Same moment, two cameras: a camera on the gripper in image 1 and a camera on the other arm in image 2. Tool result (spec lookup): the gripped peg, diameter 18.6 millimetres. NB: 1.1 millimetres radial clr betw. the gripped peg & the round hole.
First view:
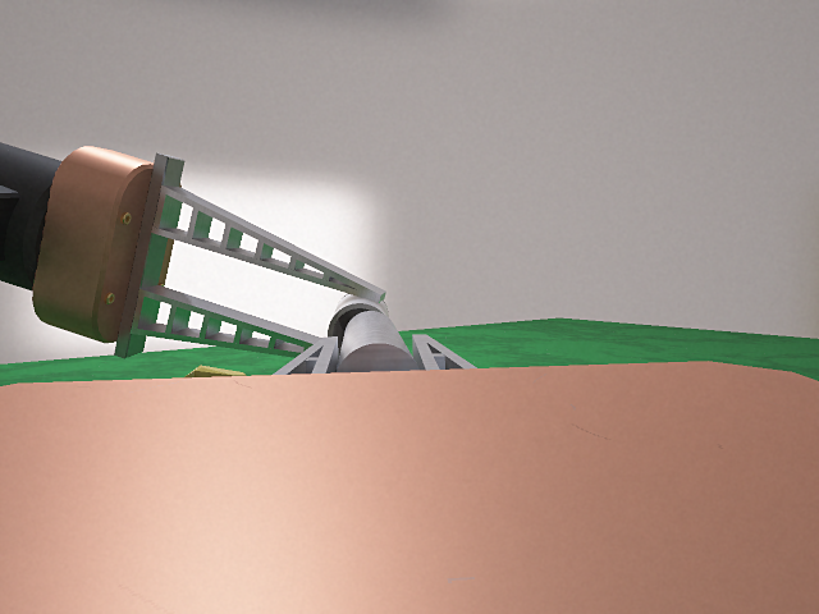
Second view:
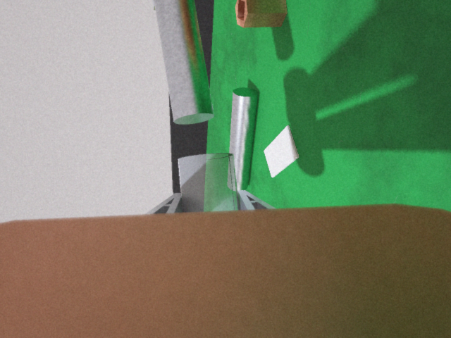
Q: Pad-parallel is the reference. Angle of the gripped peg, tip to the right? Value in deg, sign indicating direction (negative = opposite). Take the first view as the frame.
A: -1

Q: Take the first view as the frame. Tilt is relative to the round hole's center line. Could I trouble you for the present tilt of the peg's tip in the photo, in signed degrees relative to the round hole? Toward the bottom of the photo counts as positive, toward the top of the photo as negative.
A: +4°

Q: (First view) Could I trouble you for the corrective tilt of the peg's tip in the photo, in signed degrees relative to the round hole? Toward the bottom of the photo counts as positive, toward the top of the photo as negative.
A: -4°

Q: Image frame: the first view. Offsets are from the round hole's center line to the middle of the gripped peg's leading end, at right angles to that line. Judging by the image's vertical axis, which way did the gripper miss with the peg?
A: Up

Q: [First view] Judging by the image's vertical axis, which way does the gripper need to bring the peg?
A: Down

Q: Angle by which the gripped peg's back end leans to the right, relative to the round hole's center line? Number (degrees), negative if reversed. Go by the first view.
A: 1
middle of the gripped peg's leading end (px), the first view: (370, 337)
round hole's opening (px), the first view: (359, 334)
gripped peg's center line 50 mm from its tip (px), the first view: (374, 359)
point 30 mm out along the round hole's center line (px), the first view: (357, 351)
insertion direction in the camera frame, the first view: [-0.07, -0.13, 0.99]
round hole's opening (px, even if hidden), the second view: (206, 157)
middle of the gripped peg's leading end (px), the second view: (194, 119)
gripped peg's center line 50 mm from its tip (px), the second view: (176, 15)
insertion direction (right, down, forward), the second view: [0.10, 0.99, -0.07]
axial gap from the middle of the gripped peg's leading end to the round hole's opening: 18.3 mm
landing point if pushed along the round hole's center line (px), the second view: (197, 158)
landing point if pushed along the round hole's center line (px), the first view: (370, 327)

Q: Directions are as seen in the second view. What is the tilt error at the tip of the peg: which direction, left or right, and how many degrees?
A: Right, 4°

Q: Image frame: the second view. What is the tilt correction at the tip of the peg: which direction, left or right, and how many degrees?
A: Left, 4°
